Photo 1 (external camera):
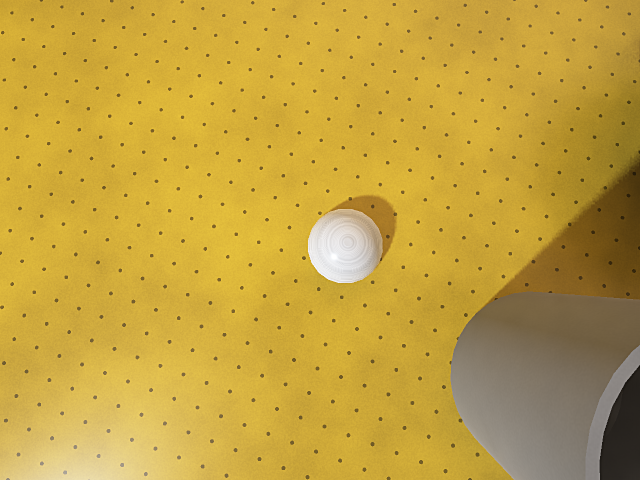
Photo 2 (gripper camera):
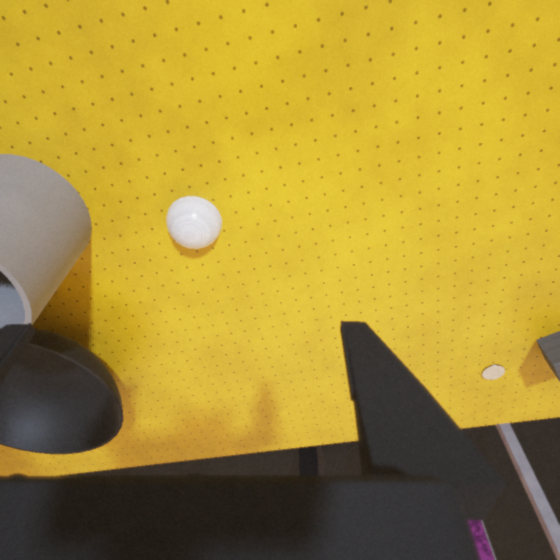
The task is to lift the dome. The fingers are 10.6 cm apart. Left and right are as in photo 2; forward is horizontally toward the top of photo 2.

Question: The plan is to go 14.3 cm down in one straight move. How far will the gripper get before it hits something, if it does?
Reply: All the way
